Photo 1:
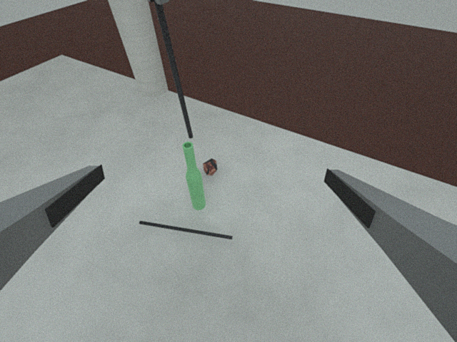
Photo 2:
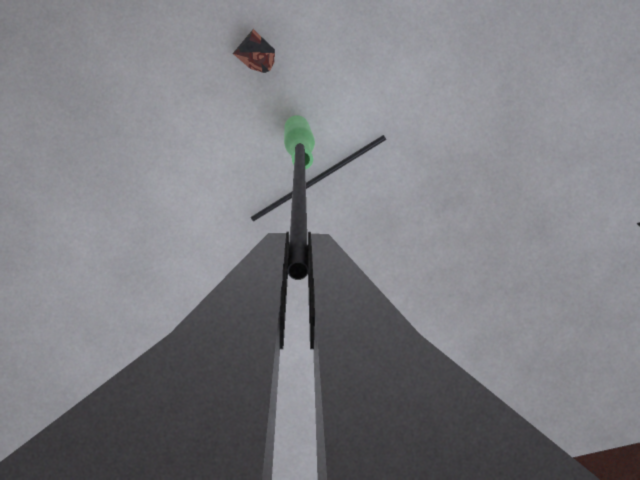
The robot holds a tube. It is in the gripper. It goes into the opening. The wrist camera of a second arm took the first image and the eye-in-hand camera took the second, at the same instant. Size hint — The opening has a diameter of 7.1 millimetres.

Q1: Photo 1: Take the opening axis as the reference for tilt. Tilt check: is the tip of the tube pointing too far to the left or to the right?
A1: right
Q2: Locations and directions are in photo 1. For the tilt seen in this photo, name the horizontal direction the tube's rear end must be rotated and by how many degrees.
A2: Right, 3°
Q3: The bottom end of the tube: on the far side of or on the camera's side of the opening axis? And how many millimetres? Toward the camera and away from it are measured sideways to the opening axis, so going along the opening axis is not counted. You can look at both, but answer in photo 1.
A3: Far side, 5 mm
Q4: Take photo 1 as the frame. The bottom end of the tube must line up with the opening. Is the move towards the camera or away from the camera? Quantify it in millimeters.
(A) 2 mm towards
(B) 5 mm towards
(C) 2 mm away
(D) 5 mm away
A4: B
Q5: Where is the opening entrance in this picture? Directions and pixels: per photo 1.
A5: [187, 145]
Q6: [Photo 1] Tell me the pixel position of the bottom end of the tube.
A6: [190, 137]
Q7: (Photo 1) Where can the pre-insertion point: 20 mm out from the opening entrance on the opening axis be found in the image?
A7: [184, 129]
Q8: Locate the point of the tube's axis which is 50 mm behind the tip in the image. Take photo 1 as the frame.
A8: [179, 89]
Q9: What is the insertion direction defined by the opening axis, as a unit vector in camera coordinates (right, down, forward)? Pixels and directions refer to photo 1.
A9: [-0.01, 0.63, 0.78]
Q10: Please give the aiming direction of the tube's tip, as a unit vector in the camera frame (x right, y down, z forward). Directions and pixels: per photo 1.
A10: [0.05, 0.62, 0.78]
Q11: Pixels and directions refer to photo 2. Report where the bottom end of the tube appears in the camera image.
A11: [299, 147]
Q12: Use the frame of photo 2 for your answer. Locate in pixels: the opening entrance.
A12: [302, 159]
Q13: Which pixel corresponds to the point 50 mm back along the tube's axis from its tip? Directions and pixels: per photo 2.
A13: [299, 178]
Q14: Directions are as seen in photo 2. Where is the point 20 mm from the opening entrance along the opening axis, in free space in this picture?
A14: [304, 168]
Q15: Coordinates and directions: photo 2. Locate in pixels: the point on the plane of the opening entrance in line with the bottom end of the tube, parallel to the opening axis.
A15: [299, 145]
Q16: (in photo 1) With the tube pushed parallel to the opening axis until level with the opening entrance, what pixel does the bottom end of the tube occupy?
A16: [191, 141]
